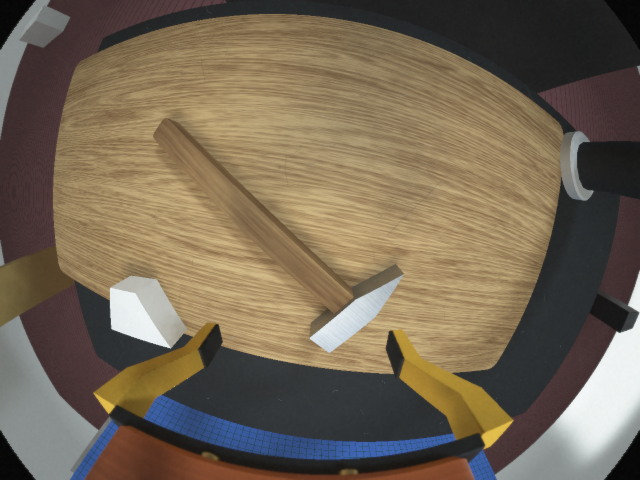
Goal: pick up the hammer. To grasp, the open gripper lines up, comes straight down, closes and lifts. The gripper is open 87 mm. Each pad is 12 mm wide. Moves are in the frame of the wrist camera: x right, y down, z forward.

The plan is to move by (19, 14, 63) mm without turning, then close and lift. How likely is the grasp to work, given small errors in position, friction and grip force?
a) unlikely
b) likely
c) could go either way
a

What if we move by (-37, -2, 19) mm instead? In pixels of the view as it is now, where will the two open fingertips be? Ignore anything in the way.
(182, 313) and (315, 326)

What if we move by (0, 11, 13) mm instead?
(231, 342) and (379, 347)

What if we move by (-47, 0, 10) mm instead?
(164, 317) and (297, 333)
